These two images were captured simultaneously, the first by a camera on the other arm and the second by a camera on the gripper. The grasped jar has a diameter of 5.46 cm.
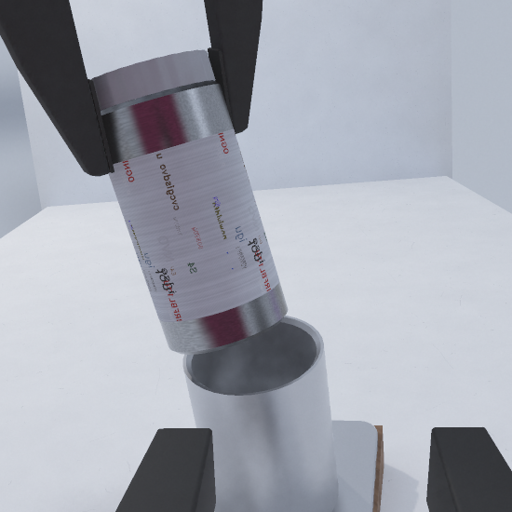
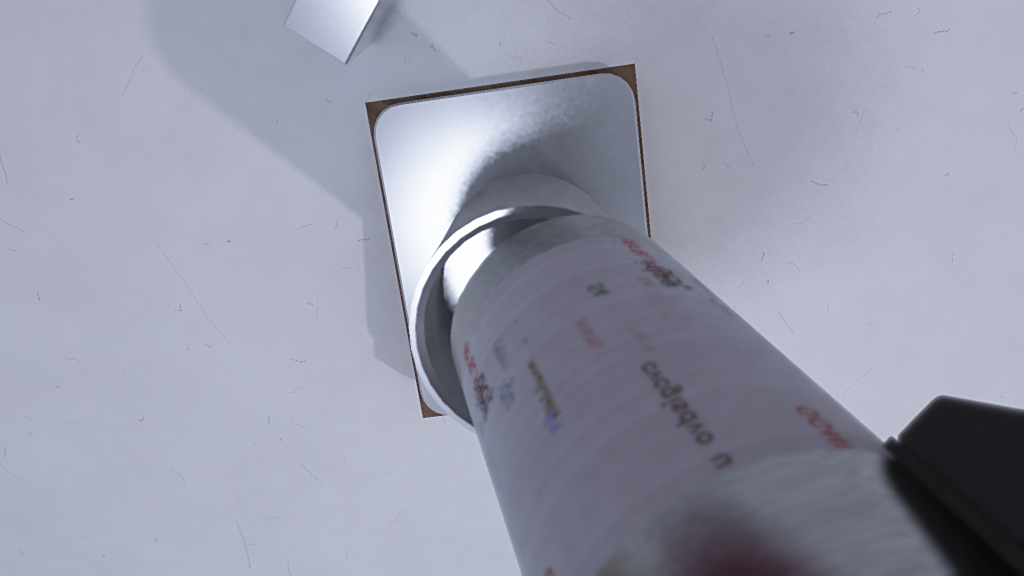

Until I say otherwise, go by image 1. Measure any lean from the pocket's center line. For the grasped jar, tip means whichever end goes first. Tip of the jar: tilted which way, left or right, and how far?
8° to the right
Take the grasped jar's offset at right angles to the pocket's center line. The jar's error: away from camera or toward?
Toward the camera.
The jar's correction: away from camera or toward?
Away from the camera.
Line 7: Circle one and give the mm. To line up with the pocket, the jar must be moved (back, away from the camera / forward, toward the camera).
Back, away from the camera, 3 mm
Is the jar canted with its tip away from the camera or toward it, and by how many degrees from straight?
Tip toward the camera, 16°
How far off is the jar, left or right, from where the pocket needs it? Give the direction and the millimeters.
9 mm left
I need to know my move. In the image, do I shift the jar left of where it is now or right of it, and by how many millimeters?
Right of it, 9 mm
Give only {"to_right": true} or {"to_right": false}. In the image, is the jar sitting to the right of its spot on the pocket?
{"to_right": false}
